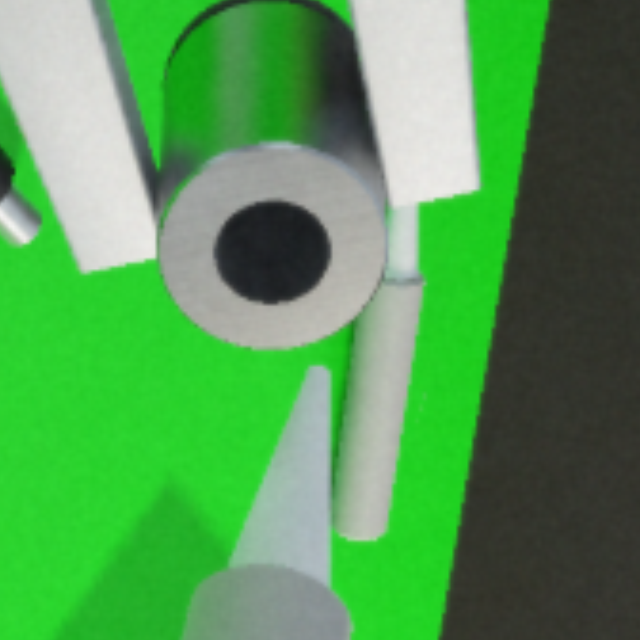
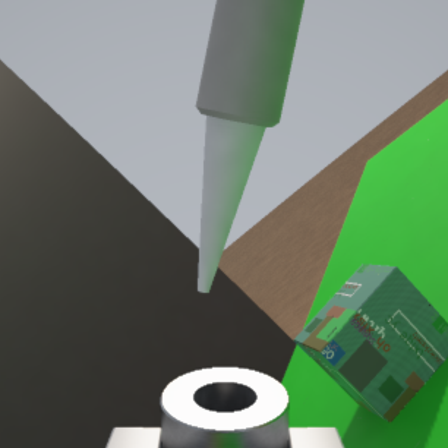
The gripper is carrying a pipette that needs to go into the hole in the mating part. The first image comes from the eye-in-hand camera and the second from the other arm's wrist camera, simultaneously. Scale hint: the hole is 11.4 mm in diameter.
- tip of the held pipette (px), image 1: [318, 373]
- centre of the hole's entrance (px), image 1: [272, 253]
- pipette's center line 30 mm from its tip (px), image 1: [269, 624]
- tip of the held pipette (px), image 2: [203, 290]
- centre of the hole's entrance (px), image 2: [225, 396]
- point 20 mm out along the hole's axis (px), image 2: [225, 289]
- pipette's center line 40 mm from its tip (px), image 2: [250, 50]
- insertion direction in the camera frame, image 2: [0.00, 0.91, 0.42]
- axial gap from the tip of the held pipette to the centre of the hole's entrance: 19.2 mm
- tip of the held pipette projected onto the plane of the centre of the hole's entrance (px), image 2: [204, 392]
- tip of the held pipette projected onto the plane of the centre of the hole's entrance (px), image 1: [311, 258]
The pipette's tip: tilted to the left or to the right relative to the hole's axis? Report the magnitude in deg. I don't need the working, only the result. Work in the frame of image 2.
left, 11°
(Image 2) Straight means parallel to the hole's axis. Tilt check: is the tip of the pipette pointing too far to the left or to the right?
left
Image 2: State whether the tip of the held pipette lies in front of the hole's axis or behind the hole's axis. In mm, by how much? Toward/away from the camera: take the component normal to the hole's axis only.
behind, 1.5 mm
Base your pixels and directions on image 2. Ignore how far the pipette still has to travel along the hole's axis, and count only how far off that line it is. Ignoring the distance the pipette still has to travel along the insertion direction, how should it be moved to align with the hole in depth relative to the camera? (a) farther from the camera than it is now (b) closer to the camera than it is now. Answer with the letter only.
b
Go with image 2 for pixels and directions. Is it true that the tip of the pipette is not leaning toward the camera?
No
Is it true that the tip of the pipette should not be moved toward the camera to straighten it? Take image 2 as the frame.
Yes
